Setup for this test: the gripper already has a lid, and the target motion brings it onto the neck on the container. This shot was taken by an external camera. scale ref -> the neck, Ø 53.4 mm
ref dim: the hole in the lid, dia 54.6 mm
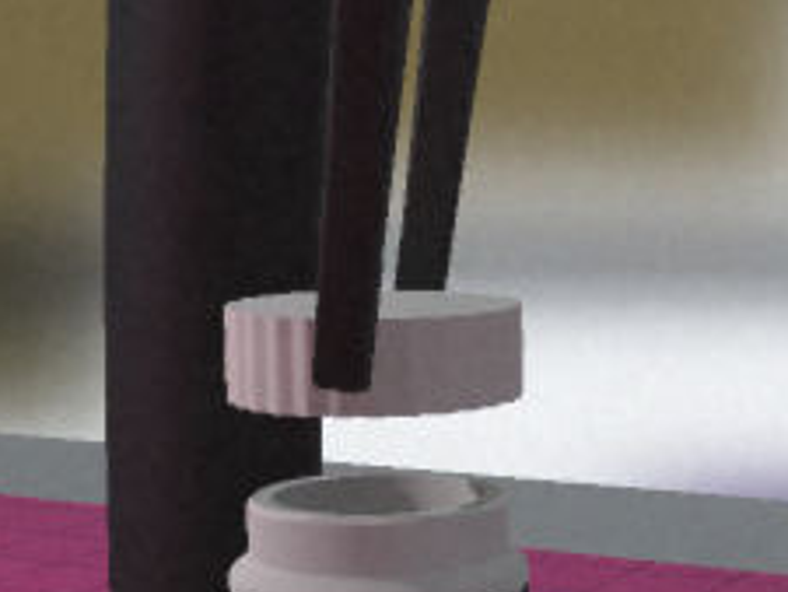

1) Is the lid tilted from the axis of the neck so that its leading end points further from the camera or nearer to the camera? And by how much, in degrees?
1° further
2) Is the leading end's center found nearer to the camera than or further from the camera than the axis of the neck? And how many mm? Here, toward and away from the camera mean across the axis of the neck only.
Unclear from this view: probably between 2 mm nearer and 14 mm further. A closer look or another angle would help.
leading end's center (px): (376, 395)
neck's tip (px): (379, 493)
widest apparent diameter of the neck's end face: 250 px
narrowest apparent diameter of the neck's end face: 46 px
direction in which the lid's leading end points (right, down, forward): [-0.01, 0.99, 0.16]
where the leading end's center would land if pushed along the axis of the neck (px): (378, 493)
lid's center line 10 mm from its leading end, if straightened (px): (375, 346)
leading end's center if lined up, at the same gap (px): (377, 395)
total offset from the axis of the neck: 0 mm
